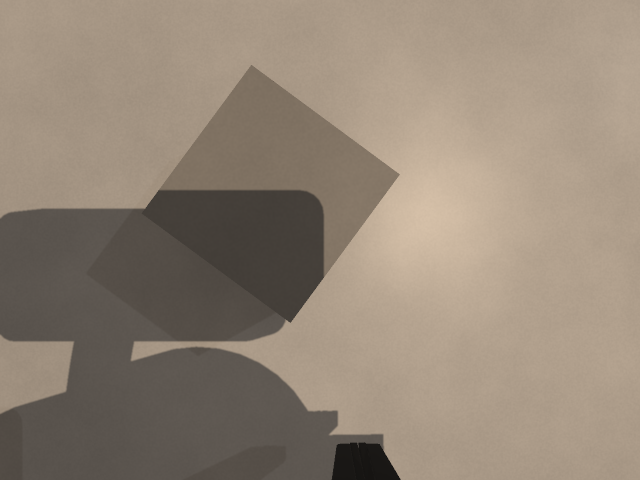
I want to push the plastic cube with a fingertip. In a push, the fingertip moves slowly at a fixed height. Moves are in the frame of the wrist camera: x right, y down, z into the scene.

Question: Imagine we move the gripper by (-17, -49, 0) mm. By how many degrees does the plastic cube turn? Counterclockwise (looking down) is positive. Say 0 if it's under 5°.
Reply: -7
